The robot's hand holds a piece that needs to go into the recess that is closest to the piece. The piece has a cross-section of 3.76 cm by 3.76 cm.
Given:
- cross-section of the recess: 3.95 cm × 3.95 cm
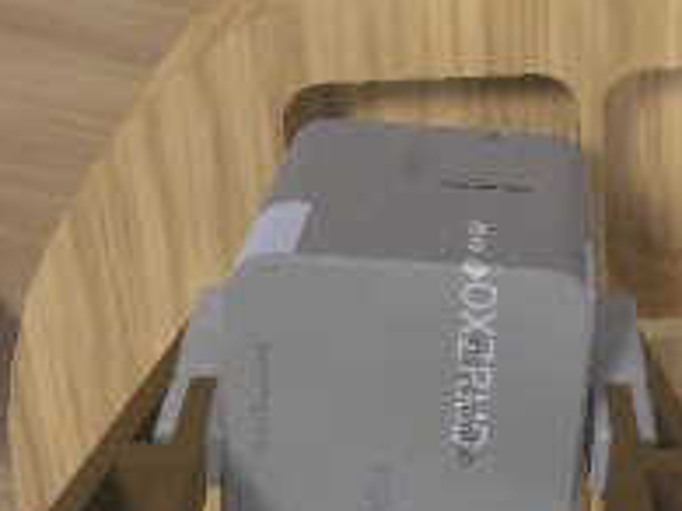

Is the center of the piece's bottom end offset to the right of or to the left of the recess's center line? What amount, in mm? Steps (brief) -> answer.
Leading end at [433, 258], recess at [438, 208]
Gap along the axis ≈ 10.1 mm
Pushed straight in, it lands at [438, 215]
Its miss has a component of 0.8 px to the right
Scale that way ≈ 7.32 px/mm
Offset = 0.8 / 7.32 = 0.1 mm
=> 0.1 mm right

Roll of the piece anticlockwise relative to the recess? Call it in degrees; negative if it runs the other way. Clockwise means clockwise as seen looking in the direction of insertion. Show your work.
Across its leading end, its midline runs from [293, 249] to [572, 267]
Matched to the recess, that would run from [293, 263] to [573, 253]
So it's rolled about 6° clockwise
=> -6

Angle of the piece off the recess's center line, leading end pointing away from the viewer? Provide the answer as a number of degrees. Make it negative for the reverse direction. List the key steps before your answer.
If it were straight, the piece would be seen about 34° from end-on
It's seen about 30° from end-on
Its rear end leans 34 - 30 = 4° toward the viewer, so its leading end points away from the viewer
=> +4

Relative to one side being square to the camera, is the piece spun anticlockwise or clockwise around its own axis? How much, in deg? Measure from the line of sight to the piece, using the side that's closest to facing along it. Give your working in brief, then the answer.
Across its leading end, its midline runs from [293, 249] to [572, 267]
Square to the camera, that would run from [294, 235] to [570, 280]
So it's rolled about 6° anticlockwise
=> 6° anticlockwise

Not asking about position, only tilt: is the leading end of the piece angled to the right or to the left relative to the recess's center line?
Right
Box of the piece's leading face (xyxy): [289, 119, 584, 389]
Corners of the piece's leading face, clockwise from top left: [298, 119], [584, 138], [561, 389], [289, 372]
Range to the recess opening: 18.1 cm
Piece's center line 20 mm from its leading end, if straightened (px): [423, 360]
